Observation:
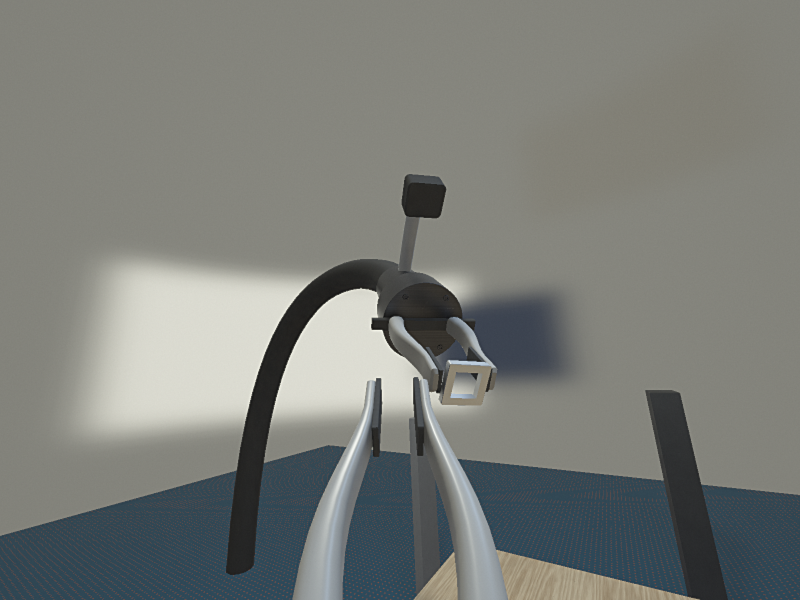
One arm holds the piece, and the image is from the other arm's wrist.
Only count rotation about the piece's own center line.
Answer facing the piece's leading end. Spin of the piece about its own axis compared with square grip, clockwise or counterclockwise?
clockwise
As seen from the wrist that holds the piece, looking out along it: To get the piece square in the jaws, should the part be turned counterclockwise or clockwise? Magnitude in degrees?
5° clockwise
